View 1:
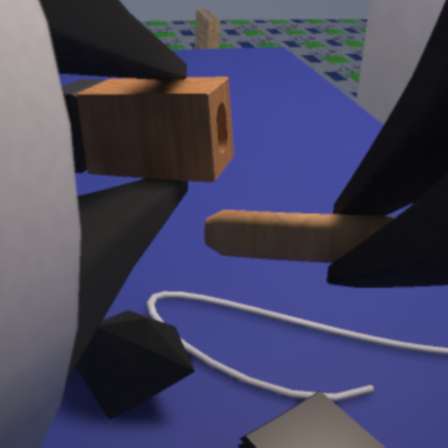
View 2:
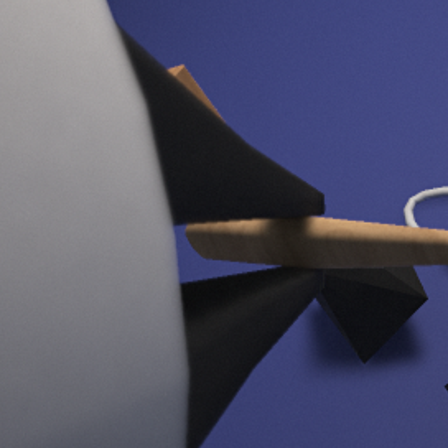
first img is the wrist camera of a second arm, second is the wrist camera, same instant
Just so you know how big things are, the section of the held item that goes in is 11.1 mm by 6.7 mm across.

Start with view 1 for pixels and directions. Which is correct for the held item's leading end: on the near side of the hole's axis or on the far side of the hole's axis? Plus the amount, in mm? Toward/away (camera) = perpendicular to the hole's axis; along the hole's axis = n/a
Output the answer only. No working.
8 mm to the near side

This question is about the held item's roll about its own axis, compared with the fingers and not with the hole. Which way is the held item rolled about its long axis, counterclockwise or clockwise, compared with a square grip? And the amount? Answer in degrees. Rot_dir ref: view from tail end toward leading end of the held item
32° counterclockwise

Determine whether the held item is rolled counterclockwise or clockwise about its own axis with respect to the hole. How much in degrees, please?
13° clockwise

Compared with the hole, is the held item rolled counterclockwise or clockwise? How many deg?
13° clockwise
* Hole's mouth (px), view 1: (222, 127)
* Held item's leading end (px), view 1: (207, 231)
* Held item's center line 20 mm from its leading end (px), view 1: (291, 237)
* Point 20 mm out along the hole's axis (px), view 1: (300, 128)
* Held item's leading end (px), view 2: (194, 236)
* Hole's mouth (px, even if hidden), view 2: (188, 124)
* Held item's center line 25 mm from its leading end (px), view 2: (262, 240)
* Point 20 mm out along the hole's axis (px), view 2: (240, 115)
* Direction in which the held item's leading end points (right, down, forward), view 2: [-0.68, 0.05, 0.73]
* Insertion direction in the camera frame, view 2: [-0.68, 0.05, 0.73]
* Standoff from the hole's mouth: 0 mm
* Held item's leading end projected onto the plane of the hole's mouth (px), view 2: (194, 236)
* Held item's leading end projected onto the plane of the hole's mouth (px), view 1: (206, 231)
